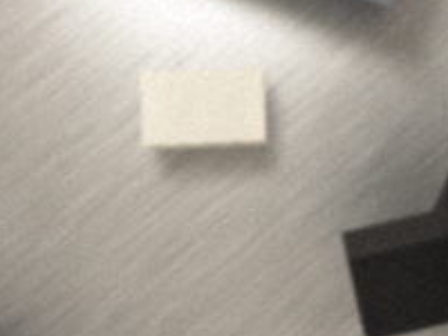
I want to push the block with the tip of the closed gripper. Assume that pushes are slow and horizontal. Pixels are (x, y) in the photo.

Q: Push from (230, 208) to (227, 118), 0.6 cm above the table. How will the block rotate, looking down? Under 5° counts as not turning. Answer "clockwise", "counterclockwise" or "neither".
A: counterclockwise
